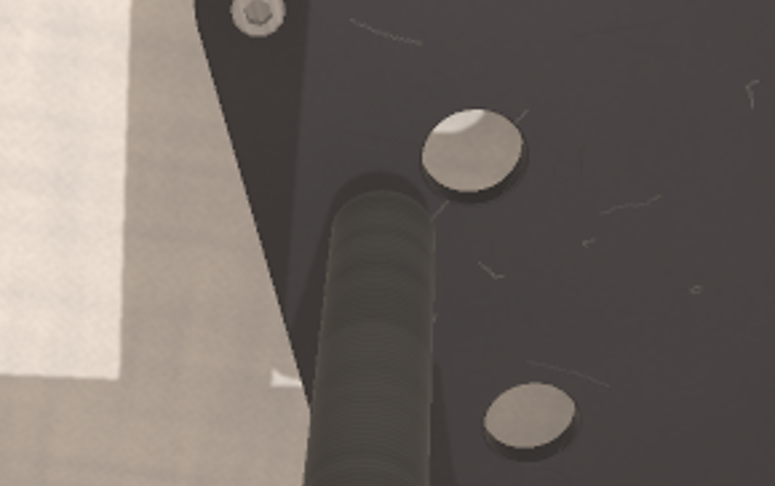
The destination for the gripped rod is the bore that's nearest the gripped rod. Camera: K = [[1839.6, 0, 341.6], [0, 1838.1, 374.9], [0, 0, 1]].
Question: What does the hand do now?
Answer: Swing the gripped rod's rear end 6° right and 3° closer to the camera, pivoting on its leading end. Shift the gripped rod 0.9 cm right and 0.2 cm closer to the camera. Then guide it straight in.
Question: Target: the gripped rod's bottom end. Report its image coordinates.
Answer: (383, 235)
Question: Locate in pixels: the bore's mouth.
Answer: (474, 159)
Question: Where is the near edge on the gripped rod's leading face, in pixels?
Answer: (374, 190)
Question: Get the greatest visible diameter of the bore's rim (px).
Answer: 104
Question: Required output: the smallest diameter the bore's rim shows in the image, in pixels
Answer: 93
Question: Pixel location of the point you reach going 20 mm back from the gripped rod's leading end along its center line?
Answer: (373, 370)
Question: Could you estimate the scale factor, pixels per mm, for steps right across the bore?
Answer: 11.3
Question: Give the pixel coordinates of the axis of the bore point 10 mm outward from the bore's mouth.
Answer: (486, 210)
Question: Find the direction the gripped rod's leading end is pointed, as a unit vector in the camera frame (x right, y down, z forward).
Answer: [0.05, -0.59, 0.81]
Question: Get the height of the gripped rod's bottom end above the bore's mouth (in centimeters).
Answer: 0.7
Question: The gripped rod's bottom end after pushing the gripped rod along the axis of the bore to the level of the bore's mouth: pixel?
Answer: (378, 199)
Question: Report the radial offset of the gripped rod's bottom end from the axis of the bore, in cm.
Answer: 0.9
